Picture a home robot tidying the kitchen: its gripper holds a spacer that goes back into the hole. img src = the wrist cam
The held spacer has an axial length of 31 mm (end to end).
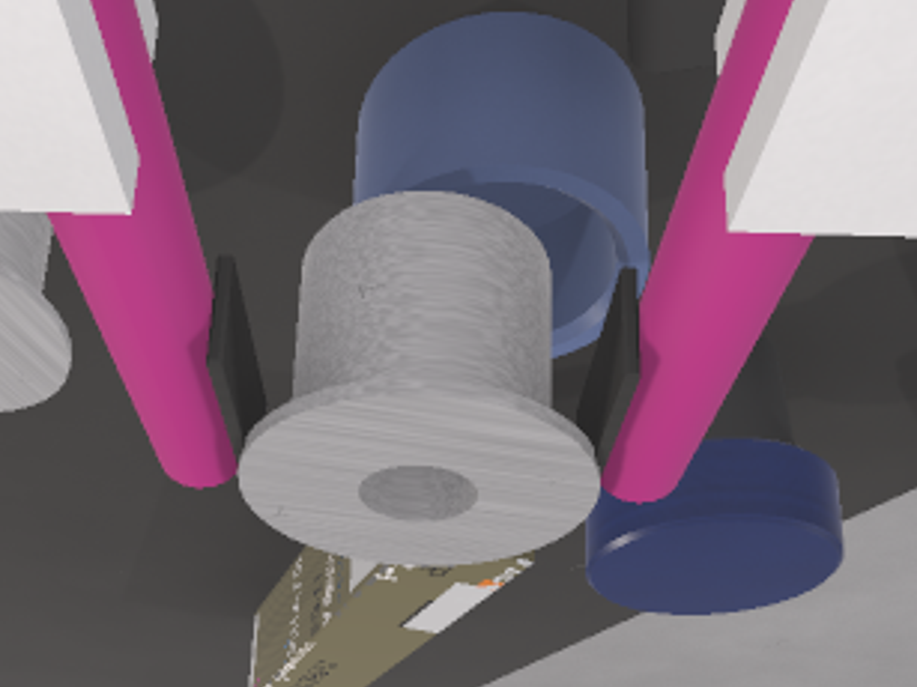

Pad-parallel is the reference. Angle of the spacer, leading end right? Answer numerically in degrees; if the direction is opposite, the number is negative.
0.0

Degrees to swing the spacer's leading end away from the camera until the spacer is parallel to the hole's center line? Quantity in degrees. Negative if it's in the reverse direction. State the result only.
0.0

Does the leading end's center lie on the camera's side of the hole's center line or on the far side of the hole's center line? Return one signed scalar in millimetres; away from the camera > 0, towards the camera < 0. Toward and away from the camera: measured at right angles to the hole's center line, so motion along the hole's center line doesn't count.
-8.4

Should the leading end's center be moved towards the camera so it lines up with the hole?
no

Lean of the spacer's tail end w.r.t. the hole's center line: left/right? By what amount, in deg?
0.0°

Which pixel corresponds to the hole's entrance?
[496, 279]

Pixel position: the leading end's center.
[425, 283]

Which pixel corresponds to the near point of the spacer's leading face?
[423, 190]

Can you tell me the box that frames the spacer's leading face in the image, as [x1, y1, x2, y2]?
[302, 191, 550, 356]

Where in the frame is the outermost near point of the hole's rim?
[503, 191]

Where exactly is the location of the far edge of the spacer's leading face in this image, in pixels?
[427, 357]

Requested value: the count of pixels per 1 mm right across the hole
7.1

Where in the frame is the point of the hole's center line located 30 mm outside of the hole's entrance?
[494, 471]

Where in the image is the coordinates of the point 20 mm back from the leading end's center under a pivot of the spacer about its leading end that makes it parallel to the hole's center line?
[420, 418]

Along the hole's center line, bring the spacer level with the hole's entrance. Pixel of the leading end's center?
[427, 237]
